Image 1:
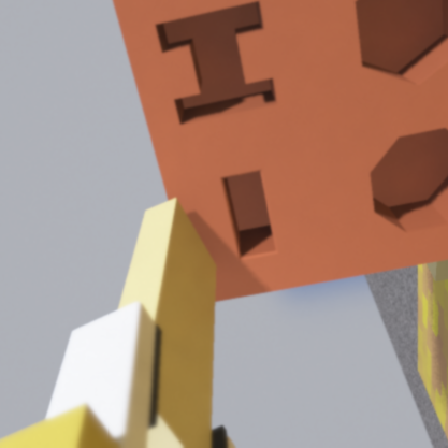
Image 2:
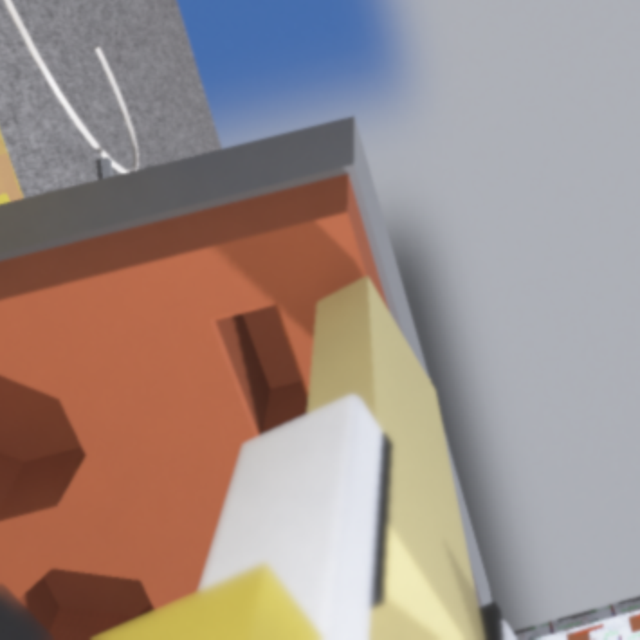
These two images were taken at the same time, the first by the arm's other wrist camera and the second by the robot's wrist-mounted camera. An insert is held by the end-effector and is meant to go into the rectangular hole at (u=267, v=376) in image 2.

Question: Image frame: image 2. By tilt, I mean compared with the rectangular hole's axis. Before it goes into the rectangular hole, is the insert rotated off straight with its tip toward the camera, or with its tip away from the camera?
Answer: It's rotated with its tip away from the camera.
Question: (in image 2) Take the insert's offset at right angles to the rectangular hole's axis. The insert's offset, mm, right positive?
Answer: 20.5 mm
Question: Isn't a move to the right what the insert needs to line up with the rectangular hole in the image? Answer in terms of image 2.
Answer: No
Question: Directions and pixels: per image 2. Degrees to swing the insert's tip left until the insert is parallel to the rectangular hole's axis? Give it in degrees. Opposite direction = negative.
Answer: 0
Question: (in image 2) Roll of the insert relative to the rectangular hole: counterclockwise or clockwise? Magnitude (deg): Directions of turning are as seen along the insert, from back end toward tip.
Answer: Counterclockwise, 13 deg
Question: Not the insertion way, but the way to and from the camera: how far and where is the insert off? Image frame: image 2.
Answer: 9.2 mm too close to the camera
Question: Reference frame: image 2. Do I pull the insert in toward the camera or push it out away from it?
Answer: Push it out away from the camera, 9.2 mm.
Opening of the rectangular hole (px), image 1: x=250, y=216
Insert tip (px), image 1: x=181, y=238
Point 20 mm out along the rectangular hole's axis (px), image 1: x=254, y=247
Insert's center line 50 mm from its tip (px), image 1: x=165, y=357
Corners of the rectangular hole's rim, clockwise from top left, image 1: x=222, y=179, x=260, y=171, x=276, y=251, x=241, y=258
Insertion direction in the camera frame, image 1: [0.00, -0.39, 0.92]
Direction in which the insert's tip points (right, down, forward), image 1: [0.01, -0.46, 0.89]
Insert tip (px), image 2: x=377, y=347
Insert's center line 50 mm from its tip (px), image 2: x=389, y=502
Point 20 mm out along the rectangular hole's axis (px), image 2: x=256, y=438
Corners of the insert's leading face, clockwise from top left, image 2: x=317, y=302, x=367, y=275, x=435, y=389, x=387, y=415
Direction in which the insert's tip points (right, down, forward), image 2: [-0.15, -0.28, 0.95]
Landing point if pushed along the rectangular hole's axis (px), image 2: x=377, y=339
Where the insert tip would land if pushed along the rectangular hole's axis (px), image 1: x=182, y=234
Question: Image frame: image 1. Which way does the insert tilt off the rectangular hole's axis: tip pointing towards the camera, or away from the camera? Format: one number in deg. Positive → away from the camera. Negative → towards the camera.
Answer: -5
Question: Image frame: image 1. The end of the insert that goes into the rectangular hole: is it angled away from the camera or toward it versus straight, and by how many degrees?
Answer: Toward the camera, 5°
